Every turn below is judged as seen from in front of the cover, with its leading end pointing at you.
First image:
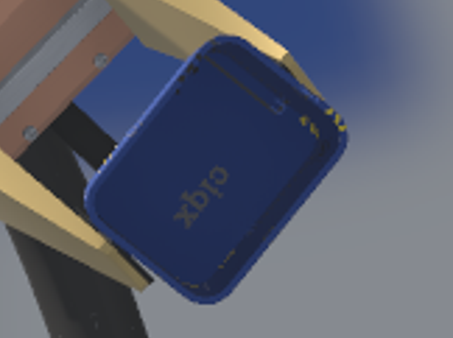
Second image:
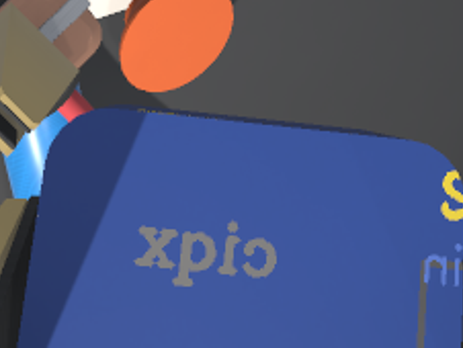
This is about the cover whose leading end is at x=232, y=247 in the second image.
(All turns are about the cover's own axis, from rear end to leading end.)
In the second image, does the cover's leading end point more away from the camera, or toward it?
away

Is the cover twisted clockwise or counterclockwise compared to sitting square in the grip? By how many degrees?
counterclockwise, 6°

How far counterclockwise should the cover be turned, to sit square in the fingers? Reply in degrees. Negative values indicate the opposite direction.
-6
